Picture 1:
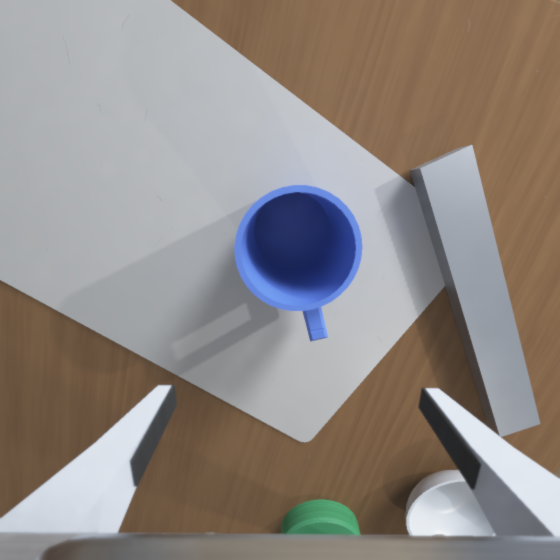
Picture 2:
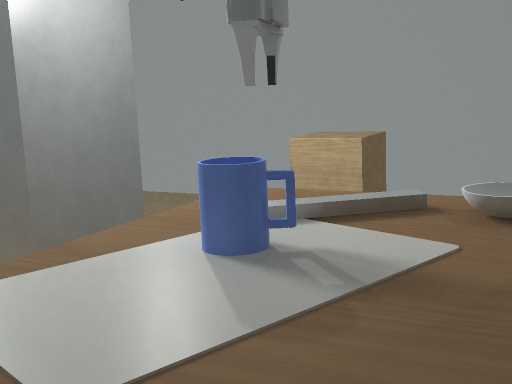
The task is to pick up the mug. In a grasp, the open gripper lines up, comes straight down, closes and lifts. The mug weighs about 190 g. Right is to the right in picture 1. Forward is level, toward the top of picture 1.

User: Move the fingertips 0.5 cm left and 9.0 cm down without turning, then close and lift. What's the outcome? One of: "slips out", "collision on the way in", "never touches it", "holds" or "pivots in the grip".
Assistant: holds
